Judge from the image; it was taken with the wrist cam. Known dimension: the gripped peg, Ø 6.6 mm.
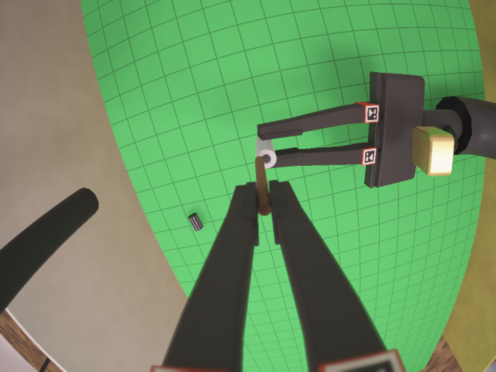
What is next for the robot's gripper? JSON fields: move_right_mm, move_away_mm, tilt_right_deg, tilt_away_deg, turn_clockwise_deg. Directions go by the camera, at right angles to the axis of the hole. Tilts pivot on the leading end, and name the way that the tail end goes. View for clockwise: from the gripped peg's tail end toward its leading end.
{"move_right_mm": 5.1, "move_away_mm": 0.2, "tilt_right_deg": -1, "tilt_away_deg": 2, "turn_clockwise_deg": 0}

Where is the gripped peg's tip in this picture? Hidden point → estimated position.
[259, 160]

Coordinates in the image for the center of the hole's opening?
[266, 159]

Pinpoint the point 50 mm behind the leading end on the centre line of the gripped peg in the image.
[262, 190]

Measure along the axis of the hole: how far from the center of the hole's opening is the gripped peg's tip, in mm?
1.5 mm

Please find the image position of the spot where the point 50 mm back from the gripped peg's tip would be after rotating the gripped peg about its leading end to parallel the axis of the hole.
[261, 192]

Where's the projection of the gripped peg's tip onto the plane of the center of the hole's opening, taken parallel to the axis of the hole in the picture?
[259, 159]
